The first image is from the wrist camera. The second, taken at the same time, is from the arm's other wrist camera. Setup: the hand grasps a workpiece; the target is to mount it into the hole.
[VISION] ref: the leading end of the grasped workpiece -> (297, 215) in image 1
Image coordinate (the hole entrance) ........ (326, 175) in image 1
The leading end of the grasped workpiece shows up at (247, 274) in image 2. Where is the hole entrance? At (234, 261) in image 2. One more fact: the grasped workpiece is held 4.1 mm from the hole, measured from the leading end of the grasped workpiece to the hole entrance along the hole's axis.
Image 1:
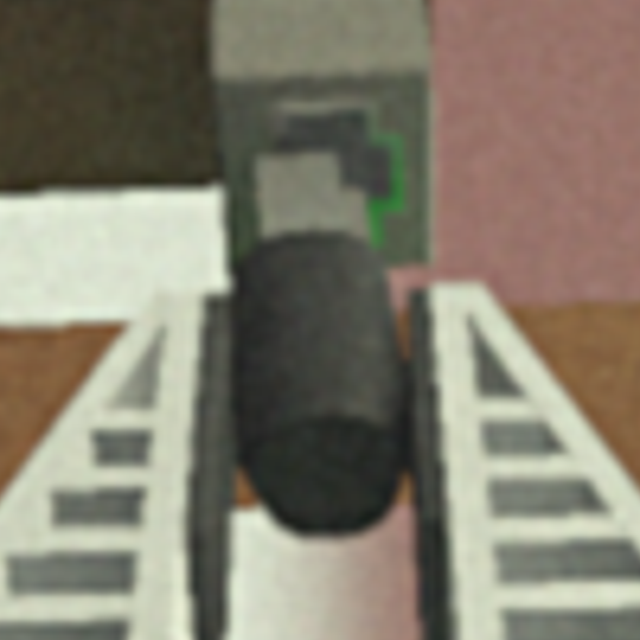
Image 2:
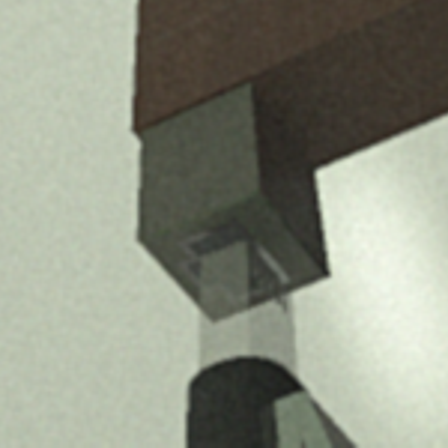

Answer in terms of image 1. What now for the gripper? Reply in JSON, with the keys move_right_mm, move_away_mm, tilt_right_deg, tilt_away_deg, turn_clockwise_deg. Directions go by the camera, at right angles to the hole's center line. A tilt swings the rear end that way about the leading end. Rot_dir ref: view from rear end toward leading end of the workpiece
{"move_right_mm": 2.6, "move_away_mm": -1.7, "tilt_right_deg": -2, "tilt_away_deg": 0, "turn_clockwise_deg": 0}
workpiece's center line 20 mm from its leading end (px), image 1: (312, 337)
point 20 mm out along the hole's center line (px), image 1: (333, 290)
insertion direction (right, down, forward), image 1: [-0.02, -0.55, 0.83]
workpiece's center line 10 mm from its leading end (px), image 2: (249, 350)
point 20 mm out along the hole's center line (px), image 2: (243, 415)
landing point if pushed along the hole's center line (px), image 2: (245, 246)
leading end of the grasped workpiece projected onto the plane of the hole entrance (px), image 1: (297, 193)

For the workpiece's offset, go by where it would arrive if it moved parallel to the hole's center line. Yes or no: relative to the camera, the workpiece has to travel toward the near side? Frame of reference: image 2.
No

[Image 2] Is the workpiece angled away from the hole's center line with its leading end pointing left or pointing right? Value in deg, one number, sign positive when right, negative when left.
+2
